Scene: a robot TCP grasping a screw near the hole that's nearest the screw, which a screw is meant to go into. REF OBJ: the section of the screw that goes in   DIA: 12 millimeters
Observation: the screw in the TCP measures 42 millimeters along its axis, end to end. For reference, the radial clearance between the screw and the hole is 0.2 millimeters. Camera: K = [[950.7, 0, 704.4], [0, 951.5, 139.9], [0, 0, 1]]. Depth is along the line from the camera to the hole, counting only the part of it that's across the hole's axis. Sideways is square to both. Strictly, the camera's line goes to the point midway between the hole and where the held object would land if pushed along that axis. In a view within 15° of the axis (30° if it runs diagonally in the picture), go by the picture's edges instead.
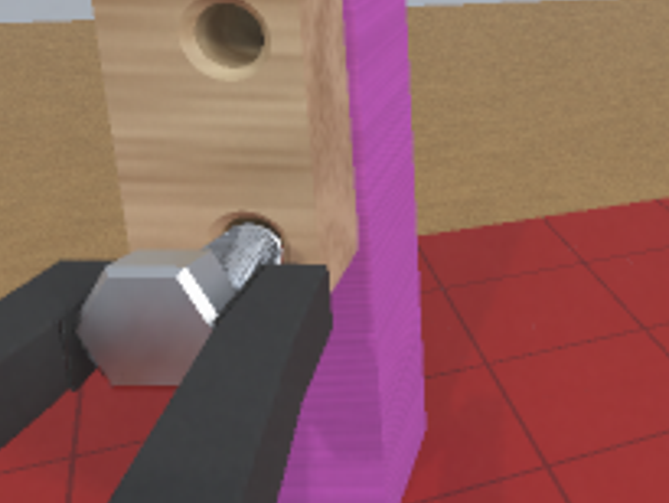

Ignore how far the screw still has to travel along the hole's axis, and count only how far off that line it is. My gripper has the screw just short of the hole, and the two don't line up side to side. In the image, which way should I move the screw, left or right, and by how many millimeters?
Left, 1.1 mm

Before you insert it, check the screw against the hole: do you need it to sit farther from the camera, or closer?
Farther

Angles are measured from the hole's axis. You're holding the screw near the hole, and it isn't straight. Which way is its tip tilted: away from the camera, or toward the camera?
away

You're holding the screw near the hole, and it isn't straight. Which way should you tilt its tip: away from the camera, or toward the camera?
toward
